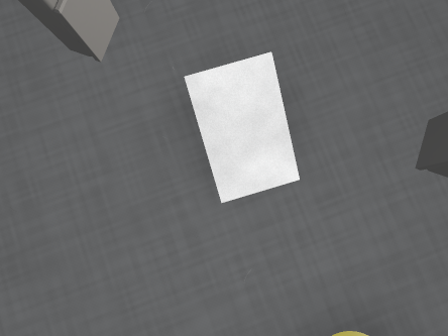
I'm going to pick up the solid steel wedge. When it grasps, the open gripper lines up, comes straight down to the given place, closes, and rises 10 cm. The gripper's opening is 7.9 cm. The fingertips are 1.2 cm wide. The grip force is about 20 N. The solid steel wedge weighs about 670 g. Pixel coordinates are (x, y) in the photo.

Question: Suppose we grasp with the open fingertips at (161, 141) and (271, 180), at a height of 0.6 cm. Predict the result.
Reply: A finger hits the solid steel wedge on the way in.
